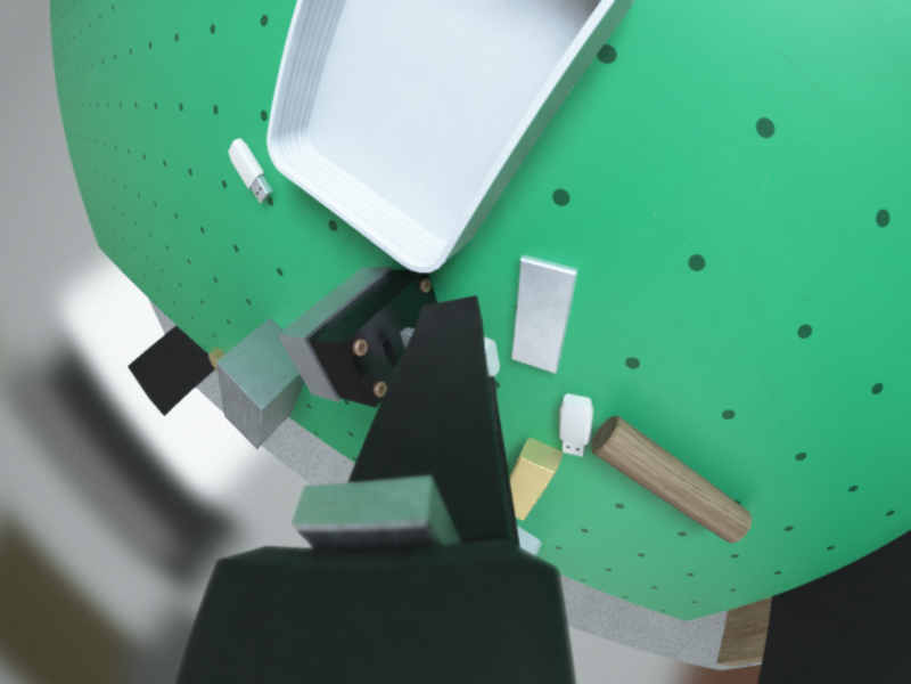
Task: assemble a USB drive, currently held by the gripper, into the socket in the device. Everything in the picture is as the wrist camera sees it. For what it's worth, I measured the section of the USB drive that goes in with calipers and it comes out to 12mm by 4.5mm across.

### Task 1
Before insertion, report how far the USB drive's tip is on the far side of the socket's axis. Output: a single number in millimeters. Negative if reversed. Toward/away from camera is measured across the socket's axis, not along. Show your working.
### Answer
Tip at (407, 342), socket at (390, 353)
Gap along the axis ≈ 6.4 mm
Pushed straight in, it lands at (395, 341)
Its miss has a component of 3.1 px farther from the camera
Scale that way ≈ 1.57 px/mm
Offset = 3.1 / 1.57 = 2.0 mm
Answer: +2.0

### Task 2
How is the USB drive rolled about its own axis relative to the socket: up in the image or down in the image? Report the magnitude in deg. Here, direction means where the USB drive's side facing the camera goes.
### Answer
Up, 3°

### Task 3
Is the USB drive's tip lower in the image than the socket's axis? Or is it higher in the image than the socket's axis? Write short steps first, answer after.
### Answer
Tip at (407, 342), socket at (390, 353)
Gap along the axis ≈ 6.4 mm
Pushed straight in, it lands at (395, 341)
Its miss has a component of 13.0 px up in the image
Scale that way ≈ 2.43 px/mm
Offset = 13.0 / 2.43 = 5.3 mm
Answer: Higher

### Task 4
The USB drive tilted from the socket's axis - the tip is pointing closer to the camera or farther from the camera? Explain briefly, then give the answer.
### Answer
If it were straight, the USB drive would be seen about 51° from end-on
It's seen about 48° from end-on
Its tail end leans 51 - 48 = 3° closer to the camera, so its tip points farther from the camera
Answer: Farther

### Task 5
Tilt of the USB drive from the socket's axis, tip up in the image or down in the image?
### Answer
Up

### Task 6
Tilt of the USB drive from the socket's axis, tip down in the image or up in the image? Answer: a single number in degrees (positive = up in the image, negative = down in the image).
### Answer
+3

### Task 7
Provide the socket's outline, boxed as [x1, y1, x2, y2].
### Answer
[382, 338, 398, 368]

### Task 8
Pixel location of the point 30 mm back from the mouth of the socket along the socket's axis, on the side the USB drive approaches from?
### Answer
(452, 362)

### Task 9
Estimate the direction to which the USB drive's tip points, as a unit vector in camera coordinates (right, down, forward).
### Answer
[-0.81, -0.14, 0.56]

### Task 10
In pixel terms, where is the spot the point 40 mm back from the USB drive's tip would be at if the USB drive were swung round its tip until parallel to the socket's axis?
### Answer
(496, 352)

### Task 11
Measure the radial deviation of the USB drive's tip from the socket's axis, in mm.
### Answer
5.7 mm
